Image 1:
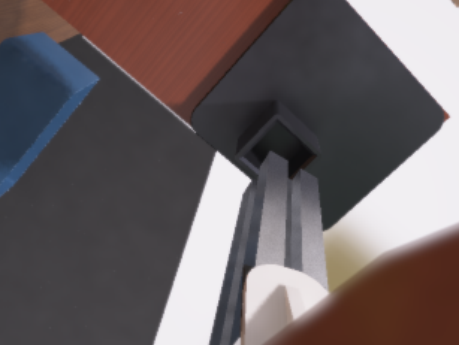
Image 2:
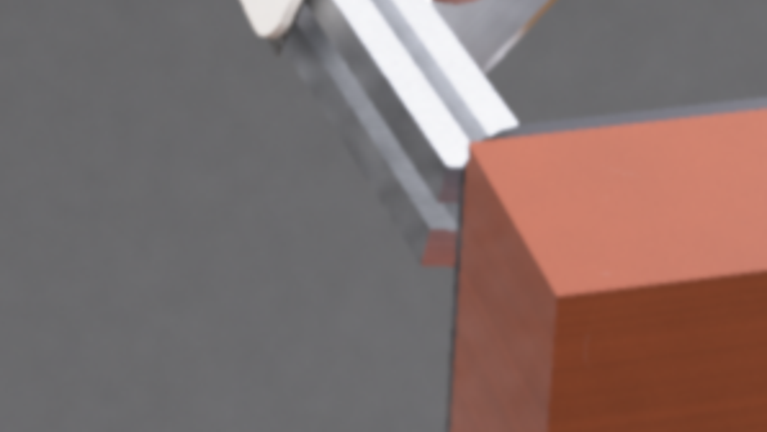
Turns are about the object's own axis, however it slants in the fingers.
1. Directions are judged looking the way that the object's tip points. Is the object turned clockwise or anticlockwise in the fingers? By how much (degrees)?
clockwise, 11°
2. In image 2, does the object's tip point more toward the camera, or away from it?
toward
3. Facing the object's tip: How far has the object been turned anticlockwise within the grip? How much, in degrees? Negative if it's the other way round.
11
